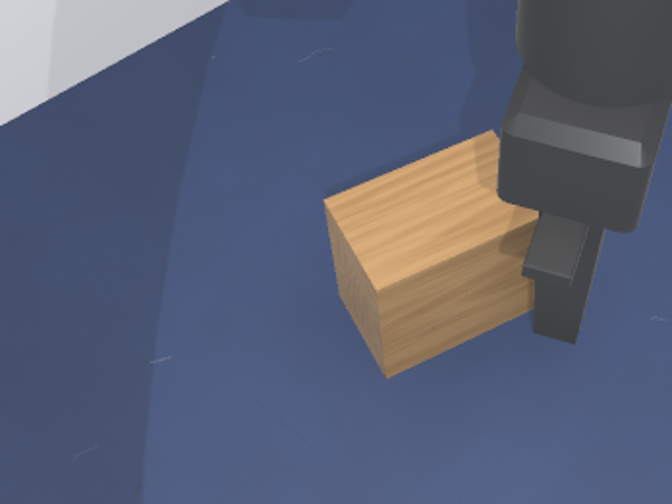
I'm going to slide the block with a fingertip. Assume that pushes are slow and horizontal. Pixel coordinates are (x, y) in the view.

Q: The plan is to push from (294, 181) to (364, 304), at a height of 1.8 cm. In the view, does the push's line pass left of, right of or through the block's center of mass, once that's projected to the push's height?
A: Left of it

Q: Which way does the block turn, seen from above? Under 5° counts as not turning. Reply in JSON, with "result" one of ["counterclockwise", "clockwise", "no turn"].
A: {"result": "counterclockwise"}
